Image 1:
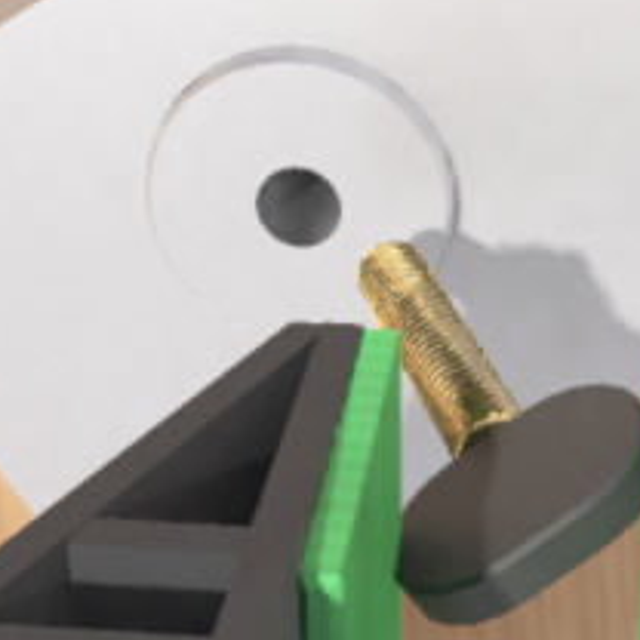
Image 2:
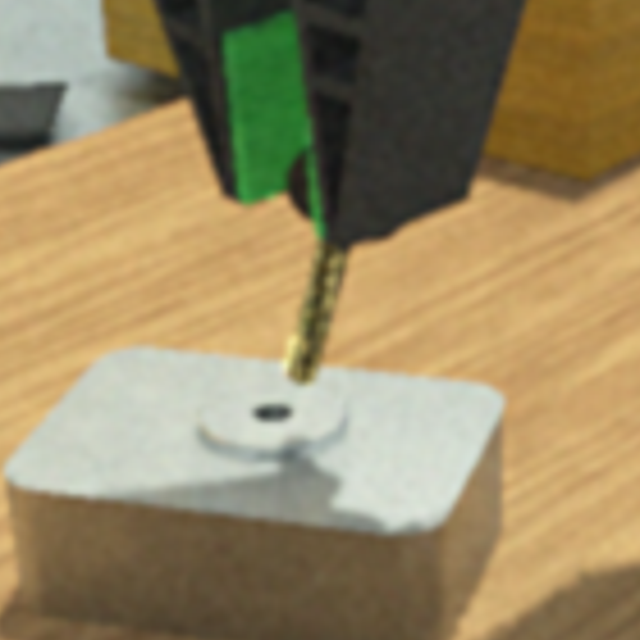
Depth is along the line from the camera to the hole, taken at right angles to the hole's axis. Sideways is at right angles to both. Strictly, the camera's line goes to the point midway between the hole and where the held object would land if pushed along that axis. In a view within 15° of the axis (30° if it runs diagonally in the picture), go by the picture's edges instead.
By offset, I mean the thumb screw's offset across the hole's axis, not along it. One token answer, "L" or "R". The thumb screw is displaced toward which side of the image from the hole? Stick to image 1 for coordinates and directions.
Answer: R
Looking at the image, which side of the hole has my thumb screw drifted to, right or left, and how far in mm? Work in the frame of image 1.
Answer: Right, 6.0 mm
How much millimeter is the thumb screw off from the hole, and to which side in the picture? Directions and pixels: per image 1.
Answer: 6.0 mm to the right
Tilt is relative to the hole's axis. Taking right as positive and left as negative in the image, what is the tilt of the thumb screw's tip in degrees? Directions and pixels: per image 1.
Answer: -19°
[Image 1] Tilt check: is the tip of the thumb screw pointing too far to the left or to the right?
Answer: left
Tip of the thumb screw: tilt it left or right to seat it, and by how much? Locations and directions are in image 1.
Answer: Right by 19°
